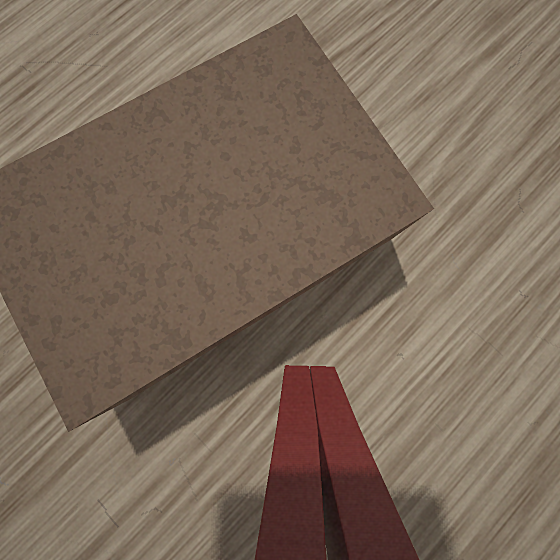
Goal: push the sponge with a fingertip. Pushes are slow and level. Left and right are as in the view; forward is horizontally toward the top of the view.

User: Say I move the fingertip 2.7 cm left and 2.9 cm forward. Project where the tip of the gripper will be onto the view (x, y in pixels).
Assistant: (220, 291)

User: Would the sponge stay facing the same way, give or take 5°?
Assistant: No.
